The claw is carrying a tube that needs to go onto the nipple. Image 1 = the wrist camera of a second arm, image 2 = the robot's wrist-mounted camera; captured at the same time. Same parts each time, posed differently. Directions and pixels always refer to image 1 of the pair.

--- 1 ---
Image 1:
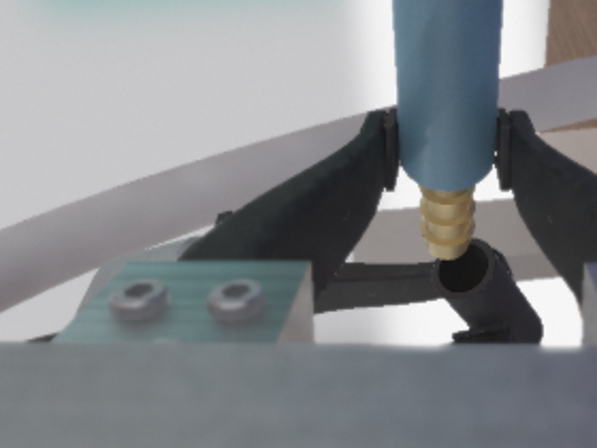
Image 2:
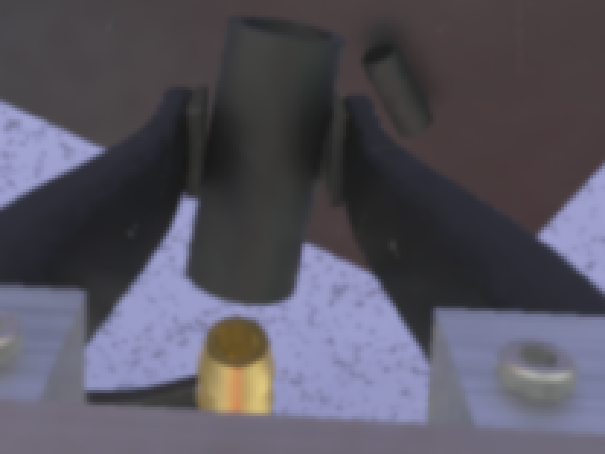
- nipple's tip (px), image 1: (447, 242)

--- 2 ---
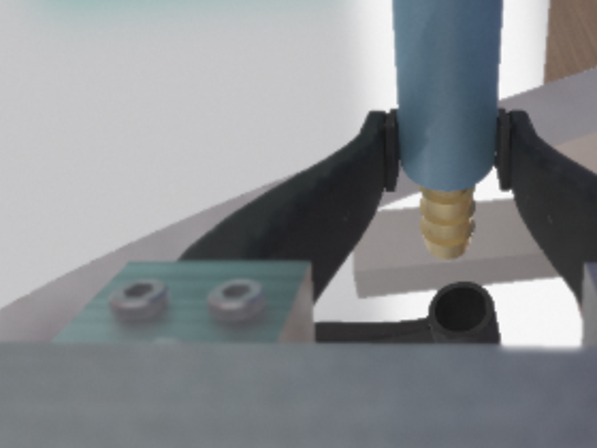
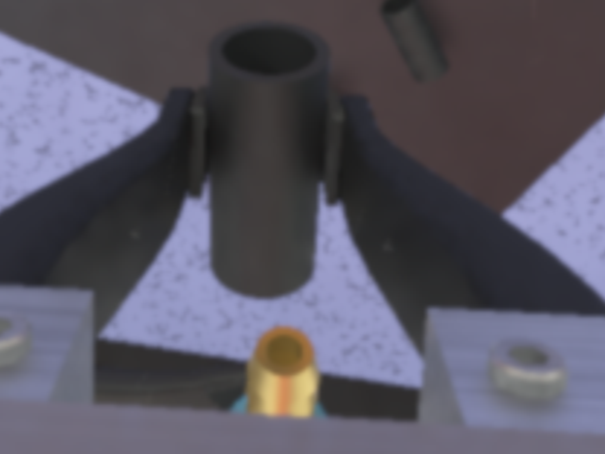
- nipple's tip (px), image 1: (447, 242)
